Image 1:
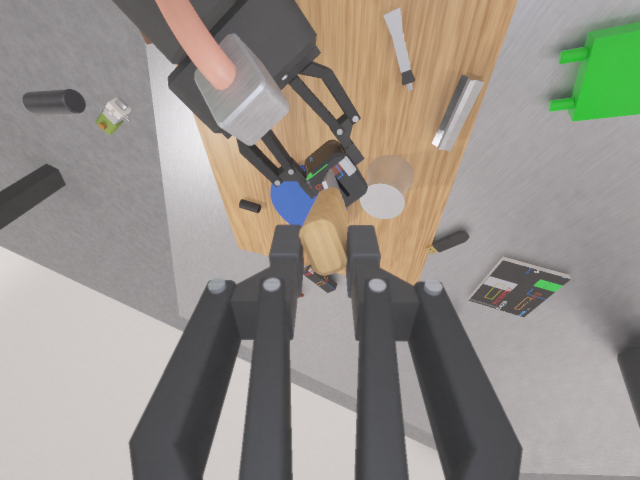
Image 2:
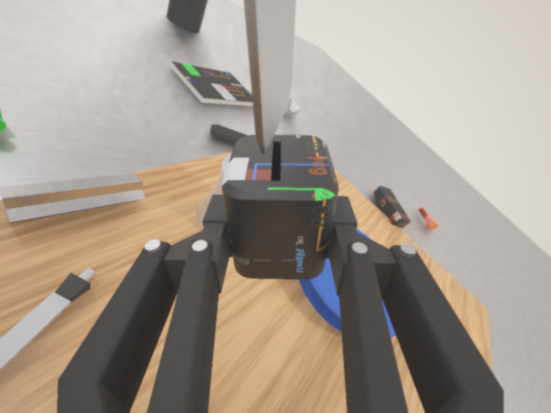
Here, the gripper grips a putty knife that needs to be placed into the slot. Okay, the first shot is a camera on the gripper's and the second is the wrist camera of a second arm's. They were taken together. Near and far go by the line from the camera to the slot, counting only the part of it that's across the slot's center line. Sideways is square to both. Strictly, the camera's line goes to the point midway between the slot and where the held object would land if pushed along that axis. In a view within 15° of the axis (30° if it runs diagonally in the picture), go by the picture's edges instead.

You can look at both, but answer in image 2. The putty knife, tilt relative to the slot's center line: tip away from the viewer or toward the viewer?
Away
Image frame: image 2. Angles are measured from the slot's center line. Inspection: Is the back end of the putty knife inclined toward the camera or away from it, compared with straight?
The back end is inclined 17° toward the camera.
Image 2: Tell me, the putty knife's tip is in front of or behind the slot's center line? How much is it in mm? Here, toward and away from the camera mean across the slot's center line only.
In front, 5.2 mm
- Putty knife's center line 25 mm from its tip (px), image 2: (275, 38)
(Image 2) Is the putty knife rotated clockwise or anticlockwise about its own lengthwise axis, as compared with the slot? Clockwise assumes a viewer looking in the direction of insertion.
Clockwise
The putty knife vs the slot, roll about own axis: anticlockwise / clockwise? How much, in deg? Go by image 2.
Clockwise, 16°
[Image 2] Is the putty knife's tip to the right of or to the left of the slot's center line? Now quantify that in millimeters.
Left, 0.3 mm
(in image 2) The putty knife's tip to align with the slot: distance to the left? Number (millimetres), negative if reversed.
-0.3
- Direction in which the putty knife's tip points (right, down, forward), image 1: [0.09, -0.33, 0.94]
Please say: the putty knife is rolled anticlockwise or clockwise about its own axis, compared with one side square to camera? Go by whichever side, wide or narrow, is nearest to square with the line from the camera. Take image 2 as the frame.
Clockwise
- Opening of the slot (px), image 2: (276, 158)
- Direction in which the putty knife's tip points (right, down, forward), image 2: [0.01, 0.56, 0.83]
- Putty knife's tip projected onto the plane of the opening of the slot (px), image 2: (275, 166)
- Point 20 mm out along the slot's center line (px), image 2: (276, 100)
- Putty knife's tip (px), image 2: (275, 127)
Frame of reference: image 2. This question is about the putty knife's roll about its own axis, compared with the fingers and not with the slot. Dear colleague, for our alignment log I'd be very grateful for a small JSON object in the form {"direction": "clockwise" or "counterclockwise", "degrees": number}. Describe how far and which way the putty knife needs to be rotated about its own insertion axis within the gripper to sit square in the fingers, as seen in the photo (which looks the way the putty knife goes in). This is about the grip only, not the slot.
{"direction": "clockwise", "degrees": 22}
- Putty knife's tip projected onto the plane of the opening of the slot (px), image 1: (335, 178)
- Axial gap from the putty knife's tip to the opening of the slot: 13.5 mm
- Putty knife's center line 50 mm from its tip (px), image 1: (334, 198)
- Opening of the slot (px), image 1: (338, 183)
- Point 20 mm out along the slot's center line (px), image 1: (342, 193)
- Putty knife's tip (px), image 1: (337, 185)
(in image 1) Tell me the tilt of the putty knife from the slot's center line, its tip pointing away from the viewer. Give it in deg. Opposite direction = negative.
16
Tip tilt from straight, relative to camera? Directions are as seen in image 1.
16° away from the camera.
